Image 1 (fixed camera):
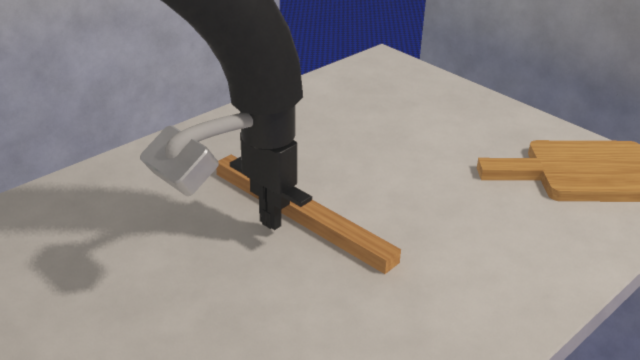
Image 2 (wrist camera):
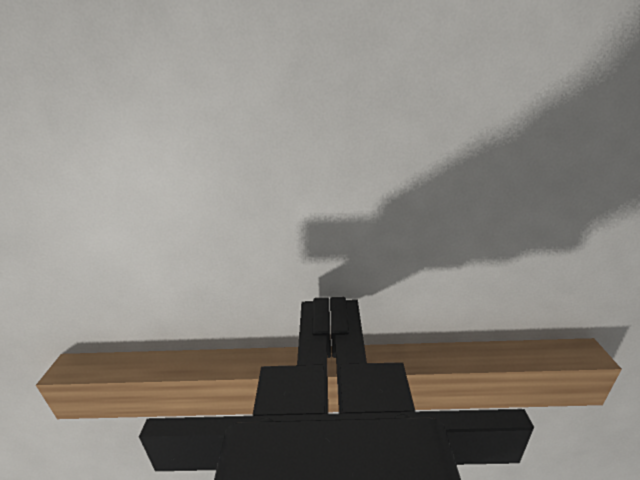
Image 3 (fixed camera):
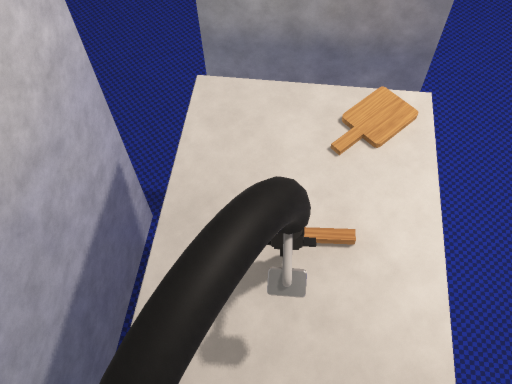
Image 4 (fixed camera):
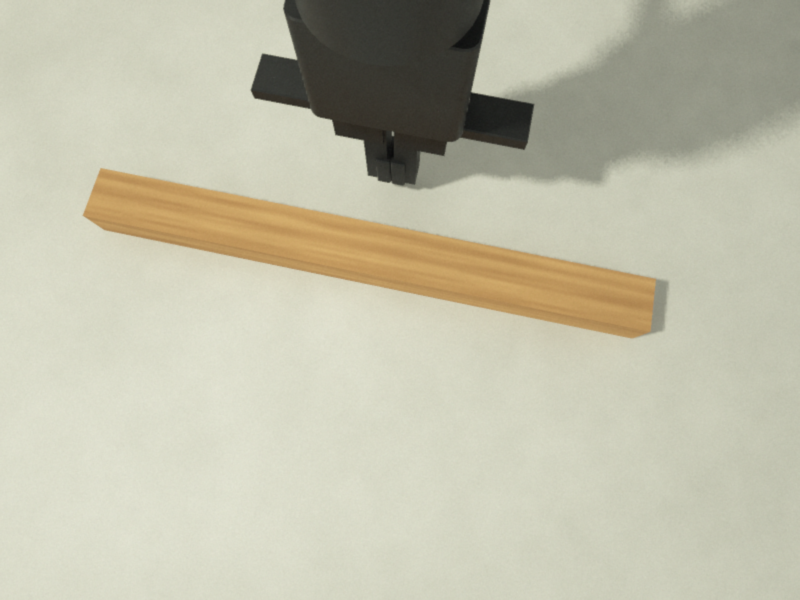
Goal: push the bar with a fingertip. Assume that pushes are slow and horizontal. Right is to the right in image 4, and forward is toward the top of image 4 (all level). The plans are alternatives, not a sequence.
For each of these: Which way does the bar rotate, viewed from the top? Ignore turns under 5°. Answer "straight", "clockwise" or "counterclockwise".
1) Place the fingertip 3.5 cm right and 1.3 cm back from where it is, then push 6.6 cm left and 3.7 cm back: straight
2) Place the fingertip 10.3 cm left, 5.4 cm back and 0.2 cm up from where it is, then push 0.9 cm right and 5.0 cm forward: clockwise
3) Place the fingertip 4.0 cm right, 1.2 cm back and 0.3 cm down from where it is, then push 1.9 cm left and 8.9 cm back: clockwise
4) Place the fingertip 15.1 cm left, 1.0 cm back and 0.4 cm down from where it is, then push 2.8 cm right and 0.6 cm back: straight
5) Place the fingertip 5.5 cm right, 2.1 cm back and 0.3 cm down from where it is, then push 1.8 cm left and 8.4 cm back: clockwise
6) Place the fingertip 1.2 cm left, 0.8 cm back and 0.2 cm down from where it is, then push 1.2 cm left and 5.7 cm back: counterclockwise
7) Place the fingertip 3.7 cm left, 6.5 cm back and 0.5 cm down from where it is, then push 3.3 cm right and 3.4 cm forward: straight
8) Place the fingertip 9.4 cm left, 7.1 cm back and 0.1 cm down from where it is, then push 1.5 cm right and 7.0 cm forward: clockwise
